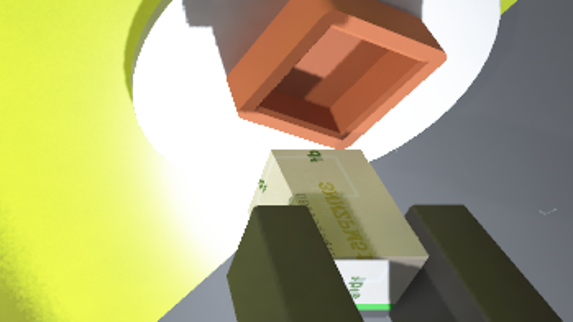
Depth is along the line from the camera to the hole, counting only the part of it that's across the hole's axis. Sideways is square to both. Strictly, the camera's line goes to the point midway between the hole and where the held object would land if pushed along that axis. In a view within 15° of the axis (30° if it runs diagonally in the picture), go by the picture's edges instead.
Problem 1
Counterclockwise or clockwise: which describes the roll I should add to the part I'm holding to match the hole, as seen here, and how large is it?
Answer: Clockwise, 21°.
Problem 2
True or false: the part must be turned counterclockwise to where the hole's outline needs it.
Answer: False
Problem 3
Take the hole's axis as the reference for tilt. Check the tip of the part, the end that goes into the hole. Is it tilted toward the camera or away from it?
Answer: Away from it
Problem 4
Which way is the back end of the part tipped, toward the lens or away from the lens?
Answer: Toward the lens
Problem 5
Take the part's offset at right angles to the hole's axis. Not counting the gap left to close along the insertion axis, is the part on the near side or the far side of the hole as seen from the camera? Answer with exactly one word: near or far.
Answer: far
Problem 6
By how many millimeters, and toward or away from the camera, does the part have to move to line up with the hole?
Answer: 7.5 mm toward the camera.
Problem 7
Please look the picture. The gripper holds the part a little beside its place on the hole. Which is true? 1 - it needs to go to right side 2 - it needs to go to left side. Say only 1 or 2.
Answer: 1
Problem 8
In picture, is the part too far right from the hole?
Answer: No
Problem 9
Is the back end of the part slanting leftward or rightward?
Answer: It slants rightward.
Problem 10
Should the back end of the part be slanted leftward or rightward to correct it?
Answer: It should be slanted leftward.
